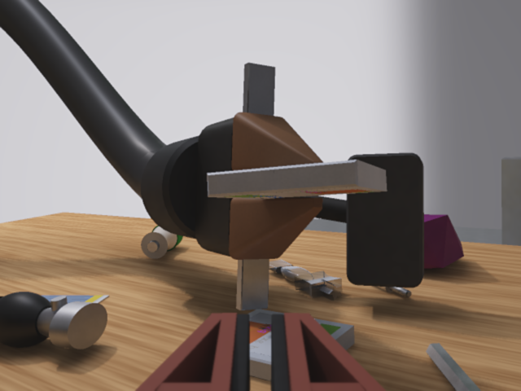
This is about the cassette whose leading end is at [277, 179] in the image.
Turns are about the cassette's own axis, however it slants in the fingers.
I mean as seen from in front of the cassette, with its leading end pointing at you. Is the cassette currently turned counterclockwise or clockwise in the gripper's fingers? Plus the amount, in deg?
Counterclockwise, 5°

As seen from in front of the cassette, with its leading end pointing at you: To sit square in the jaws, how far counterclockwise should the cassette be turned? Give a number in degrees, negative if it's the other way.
-5

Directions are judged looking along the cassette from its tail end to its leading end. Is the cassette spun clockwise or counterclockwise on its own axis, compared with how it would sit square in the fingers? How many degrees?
Clockwise, 5°
